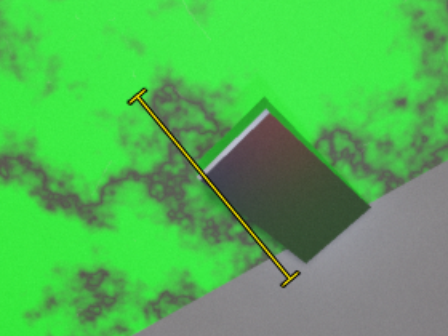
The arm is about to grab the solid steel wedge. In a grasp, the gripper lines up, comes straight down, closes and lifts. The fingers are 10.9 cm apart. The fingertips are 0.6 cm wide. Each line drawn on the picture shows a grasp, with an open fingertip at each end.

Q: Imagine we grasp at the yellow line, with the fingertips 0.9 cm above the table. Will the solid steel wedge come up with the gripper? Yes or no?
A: No
